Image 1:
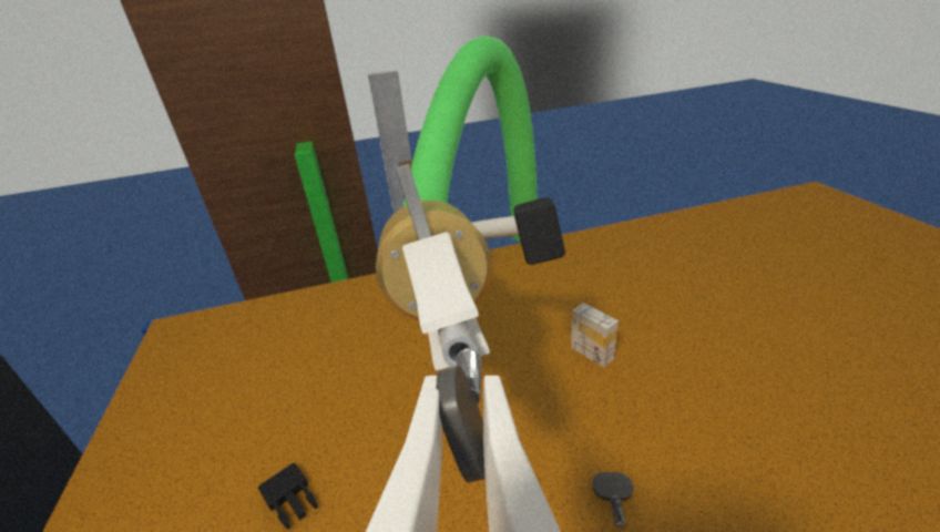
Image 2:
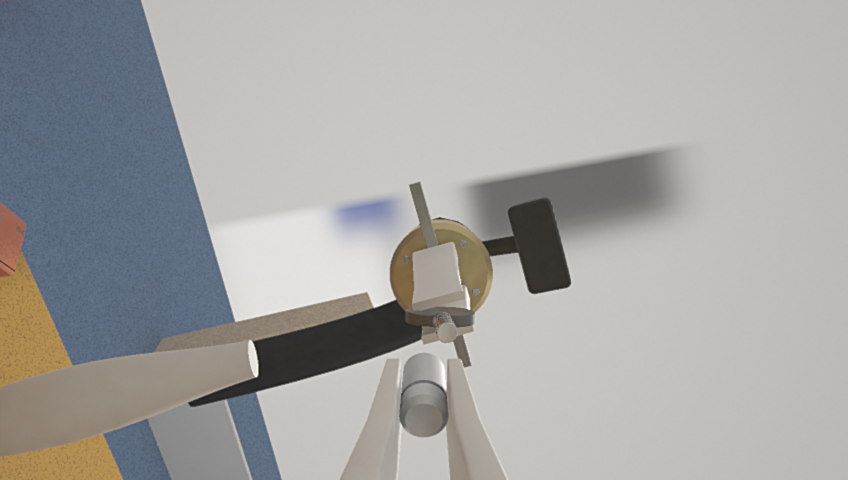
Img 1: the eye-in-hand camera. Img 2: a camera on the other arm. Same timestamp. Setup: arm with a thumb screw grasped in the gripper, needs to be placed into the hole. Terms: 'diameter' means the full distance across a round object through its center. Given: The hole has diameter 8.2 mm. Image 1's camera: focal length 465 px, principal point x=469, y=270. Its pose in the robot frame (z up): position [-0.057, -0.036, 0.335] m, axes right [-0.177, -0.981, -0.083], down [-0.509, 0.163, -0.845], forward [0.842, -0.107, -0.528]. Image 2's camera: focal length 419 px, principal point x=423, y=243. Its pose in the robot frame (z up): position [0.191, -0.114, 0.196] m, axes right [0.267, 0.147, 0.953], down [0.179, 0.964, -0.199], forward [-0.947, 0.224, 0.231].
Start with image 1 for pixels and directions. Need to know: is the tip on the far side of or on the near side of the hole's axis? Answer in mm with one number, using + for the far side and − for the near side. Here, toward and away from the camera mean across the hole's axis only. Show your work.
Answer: Image 1: tip at x=468, y=359, hole at x=460, y=353
Image 2: tip at x=447, y=332, hole at x=423, y=371
Let g be the gap along the axis, d the offset away from image 1's camera, and s the offset to the right in image 1
s ≈ 2.3 mm
In image 1 it looks 2.5 mm out along the axis: 0.45 g + 0.9 d - 0.01 s = 2.5
In image 2 it looks 13.5 mm out along the axis: 0.5 g + 0.87 s = 13.5
Solving: g = 23.0 mm, d = -8.7 mm
Answer: -8.7
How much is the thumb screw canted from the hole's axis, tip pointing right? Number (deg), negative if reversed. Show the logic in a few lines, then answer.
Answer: Tip at x=468, y=359
30 mm back along its center line: x=464, y=421
If it were straight, that would be at x=485, y=410
The difference has a component of 23.2 px left
At about 3.89 px/mm, that's 23.2 / 3.89 = 6.0 mm
Its tail end leans asin(6.0 / 30) = 12° that way, so its tip points right
Answer: 12
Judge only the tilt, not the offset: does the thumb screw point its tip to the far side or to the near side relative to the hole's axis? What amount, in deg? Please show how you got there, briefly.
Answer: Tip at x=468, y=359
30 mm back along its center line: x=464, y=421
If it were straight, that would be at x=485, y=410
The difference has a component of 4.6 px to the far side
At about 3.36 px/mm, that's 4.6 / 3.36 = 1.4 mm
Its tail end leans asin(1.4 / 30) = 3° that way, so its tip points to the near side
Answer: 3 degrees to the near side
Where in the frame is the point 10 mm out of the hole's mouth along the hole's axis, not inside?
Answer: x=463, y=365
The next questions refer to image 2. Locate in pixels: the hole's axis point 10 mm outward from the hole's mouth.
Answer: x=423, y=355
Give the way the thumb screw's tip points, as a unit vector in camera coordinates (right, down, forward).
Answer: [0.04, 0.03, -1.00]
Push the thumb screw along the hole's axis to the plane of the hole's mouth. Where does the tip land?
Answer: x=451, y=364
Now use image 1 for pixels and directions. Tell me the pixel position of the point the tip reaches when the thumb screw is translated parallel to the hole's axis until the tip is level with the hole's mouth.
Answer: x=459, y=331
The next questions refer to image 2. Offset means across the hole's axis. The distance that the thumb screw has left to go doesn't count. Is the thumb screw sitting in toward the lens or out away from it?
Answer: in
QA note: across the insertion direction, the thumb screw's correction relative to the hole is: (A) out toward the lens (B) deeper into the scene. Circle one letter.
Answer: B
